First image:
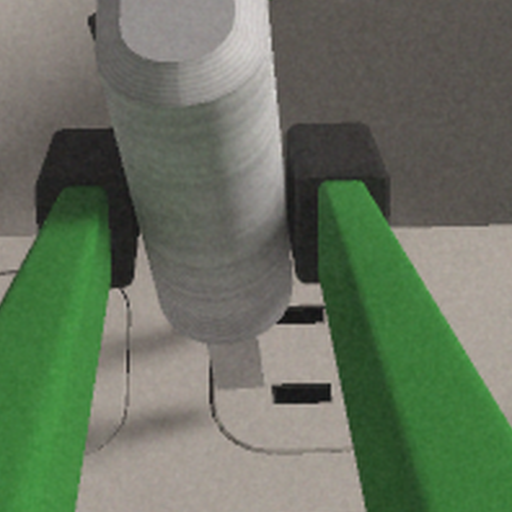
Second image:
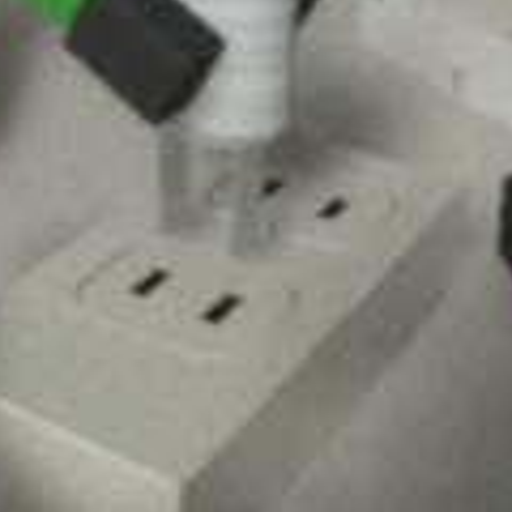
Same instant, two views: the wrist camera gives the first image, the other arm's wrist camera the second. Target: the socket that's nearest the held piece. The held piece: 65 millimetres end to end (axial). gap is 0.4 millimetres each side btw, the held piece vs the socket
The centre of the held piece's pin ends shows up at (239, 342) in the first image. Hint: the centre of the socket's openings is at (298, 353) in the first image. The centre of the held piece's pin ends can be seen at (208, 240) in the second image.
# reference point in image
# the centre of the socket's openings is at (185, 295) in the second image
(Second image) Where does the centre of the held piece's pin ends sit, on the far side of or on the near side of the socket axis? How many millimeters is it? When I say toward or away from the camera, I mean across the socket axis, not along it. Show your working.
The second image: leading end at (208, 240), socket at (185, 295)
The first image: leading end at (239, 342), socket at (298, 353)
Let g be the gap along the axis, d the offset away from the second image's camera, and s the offset to the right in the second image
s ≈ 3.5 mm
In the second image it looks 8.3 mm out along the axis: 0.83 g + 0.56 d - 0.01 s = 8.3
In the first image it looks 0.8 mm out along the axis: 0.54 g - 0.55 d + 0.64 s = 0.8
Solving: g = 5.0 mm, d = 7.5 mm
So: Far side, 7.5 mm
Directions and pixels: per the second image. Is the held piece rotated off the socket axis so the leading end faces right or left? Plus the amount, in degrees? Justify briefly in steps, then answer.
Leading end at (208, 240)
30 mm back along its center line: (212, 46)
If it were straight, that would be at (208, 53)
The difference has a component of 3.8 px right
At about 7.2 px/mm, that's 3.8 / 7.2 = 0.5 mm
Its back end leans asin(0.5 / 30) = 1° that way, so its leading end points left
So: Left, 1°
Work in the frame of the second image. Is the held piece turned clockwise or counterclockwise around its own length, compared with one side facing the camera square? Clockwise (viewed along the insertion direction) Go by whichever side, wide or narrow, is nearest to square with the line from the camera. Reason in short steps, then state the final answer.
Across its leading end, its midline runs from (169, 229) to (248, 252)
Square to the camera, that would run from (161, 239) to (255, 241)
So it's rolled about 32° clockwise
So: Clockwise
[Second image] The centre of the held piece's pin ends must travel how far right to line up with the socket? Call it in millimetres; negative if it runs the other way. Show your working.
Leading end at (208, 240), socket at (185, 295)
Gap along the axis ≈ 4.9 mm
Pushed straight in, it lands at (208, 268)
Its miss has a component of 23.0 px right
Scale that way ≈ 6.66 px/mm
Offset = 23.0 / 6.66 = 3.5 mm
So: -3.5
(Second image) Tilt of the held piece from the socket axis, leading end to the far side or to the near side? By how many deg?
Near side, 6°
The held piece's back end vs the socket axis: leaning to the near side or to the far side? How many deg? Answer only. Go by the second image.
Far side, 6°
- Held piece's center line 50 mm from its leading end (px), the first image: (195, 94)
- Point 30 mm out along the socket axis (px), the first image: (308, 217)
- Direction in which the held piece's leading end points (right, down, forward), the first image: [0.10, 0.58, 0.81]
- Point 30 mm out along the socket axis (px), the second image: (183, 107)
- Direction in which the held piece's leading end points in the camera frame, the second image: [-0.02, 0.90, 0.44]
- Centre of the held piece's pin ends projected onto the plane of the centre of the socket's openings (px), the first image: (239, 362)
